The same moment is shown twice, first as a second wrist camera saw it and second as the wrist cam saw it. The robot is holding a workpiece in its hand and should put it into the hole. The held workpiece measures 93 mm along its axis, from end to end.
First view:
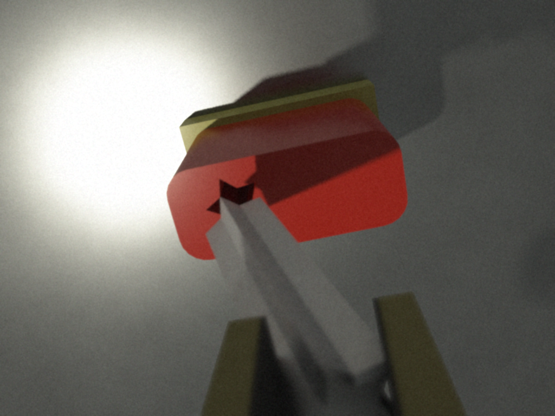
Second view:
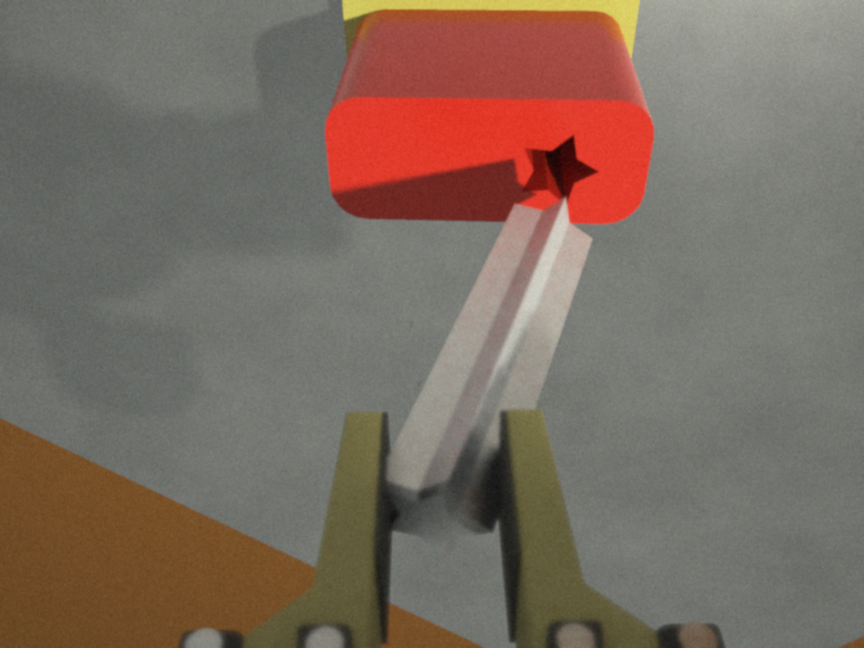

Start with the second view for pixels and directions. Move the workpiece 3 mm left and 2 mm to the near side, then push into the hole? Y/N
No. That move goes the wrong way. Tilt the workpiece's back end 15.2 degrees right and 3.1 degrees to the far side, pivoting on its leading end. Move the workpiece 3 mm right and 2 mm to the near side. Then push it straight in.
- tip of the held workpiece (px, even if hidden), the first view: [237, 222]
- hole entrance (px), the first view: [235, 204]
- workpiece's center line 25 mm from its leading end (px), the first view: [255, 251]
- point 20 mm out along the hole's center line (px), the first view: [231, 225]
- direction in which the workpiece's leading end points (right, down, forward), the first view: [-0.26, -0.30, 0.92]
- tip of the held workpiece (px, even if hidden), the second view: [549, 229]
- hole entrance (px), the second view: [556, 170]
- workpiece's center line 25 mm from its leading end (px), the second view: [525, 286]
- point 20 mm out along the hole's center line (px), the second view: [561, 210]
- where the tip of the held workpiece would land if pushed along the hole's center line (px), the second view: [544, 179]
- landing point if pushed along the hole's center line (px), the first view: [242, 195]
